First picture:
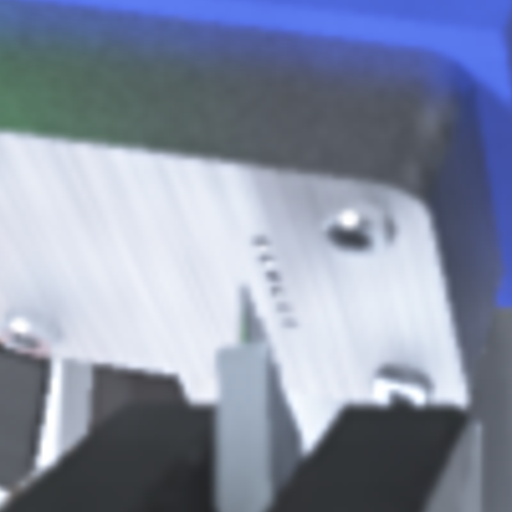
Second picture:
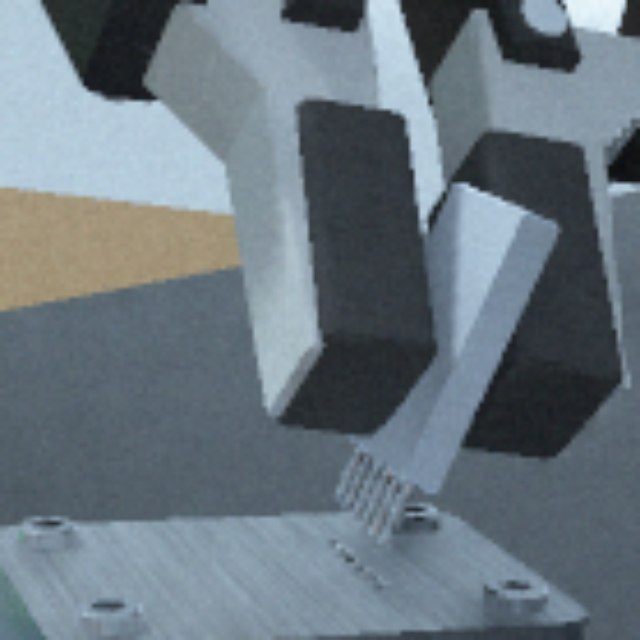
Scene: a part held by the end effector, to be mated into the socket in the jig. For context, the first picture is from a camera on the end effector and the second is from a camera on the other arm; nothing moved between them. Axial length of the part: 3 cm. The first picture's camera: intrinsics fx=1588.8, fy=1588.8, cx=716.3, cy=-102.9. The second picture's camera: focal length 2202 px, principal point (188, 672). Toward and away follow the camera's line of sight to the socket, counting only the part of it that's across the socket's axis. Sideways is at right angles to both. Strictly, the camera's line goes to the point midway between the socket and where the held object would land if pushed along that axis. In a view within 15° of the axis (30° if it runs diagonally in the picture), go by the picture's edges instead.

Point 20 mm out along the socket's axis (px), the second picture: (370, 340)
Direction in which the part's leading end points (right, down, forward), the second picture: [-0.39, 0.89, 0.24]
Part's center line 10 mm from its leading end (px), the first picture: (263, 442)
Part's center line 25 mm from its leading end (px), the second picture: (481, 256)

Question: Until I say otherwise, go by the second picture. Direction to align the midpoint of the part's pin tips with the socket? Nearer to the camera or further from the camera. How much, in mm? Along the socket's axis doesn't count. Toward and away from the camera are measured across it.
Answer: 0.0 mm
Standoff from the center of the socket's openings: 3.9 mm
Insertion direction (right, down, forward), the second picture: [-0.03, 0.94, 0.33]
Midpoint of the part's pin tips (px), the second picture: (359, 521)
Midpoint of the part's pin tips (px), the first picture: (259, 326)

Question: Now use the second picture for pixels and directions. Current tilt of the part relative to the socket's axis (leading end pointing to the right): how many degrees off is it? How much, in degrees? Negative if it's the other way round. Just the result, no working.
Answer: -21

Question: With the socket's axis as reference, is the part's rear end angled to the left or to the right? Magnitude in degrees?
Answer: Right, 21°
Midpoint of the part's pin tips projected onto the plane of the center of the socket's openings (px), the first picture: (275, 284)

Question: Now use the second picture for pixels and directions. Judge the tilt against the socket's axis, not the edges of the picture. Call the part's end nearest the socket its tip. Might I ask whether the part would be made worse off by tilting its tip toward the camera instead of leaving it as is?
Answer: Yes

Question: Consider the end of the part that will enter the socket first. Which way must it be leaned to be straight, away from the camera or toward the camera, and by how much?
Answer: Away from the camera, 6°
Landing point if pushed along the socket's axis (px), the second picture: (357, 564)
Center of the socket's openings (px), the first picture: (275, 284)
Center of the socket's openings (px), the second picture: (357, 564)
